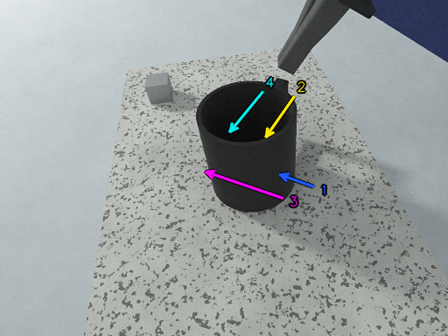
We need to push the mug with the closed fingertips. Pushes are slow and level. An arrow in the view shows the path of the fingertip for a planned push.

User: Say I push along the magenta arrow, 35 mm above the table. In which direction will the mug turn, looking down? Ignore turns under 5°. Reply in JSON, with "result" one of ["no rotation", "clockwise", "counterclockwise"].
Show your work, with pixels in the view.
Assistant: The push goes from (282, 197) to (206, 172).
In the view, it goes mostly left.
The center of mass is at (254, 147).
The push's line passes below the center of mass.
Pushing left, below the center of mass, turns it clockwise.
Answer: {"result": "clockwise"}
